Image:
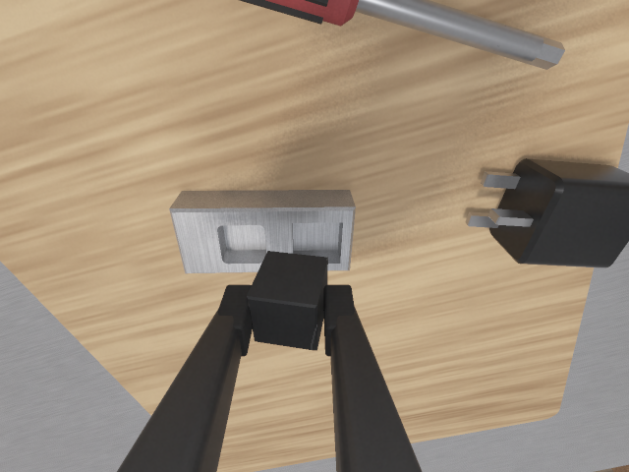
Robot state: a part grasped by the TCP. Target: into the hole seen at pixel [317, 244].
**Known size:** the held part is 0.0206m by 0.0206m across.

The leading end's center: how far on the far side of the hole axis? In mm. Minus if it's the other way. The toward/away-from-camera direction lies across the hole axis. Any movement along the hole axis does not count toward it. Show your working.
Leading end at (298, 275), hole at (317, 244)
Gap along the axis ≈ 39.4 mm
Pushed straight in, it lands at (298, 220)
Its miss has a component of 25.0 px closer to the camera
Scale that way ≈ 1.83 px/mm
Offset = 25.0 / 1.83 = 13.7 mm
Answer: -13.7
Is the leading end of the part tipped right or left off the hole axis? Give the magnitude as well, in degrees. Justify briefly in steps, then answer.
Leading end at (298, 275)
20 mm back along its center line: (284, 320)
If it were straight, that would be at (299, 318)
The difference has a component of 14.8 px left
At about 3.31 px/mm, that's 14.8 / 3.31 = 4.5 mm
Its back end leans asin(4.5 / 20) = 13° that way, so its leading end points right
Answer: 13° right
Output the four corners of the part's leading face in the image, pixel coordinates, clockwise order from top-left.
(270, 251), (326, 257), (325, 298), (274, 291)
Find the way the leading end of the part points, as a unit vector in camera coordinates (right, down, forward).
[0.18, -0.57, 0.80]
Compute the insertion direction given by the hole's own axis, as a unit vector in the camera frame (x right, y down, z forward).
[-0.04, -0.53, 0.85]
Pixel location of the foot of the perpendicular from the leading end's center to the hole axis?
(323, 302)
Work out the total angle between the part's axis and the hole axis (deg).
13
